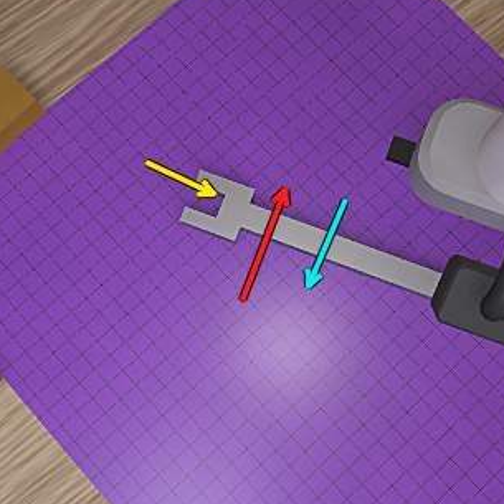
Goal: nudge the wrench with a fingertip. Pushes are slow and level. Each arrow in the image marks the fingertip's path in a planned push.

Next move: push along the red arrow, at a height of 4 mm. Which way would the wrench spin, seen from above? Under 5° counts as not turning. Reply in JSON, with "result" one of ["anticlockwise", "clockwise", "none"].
{"result": "clockwise"}
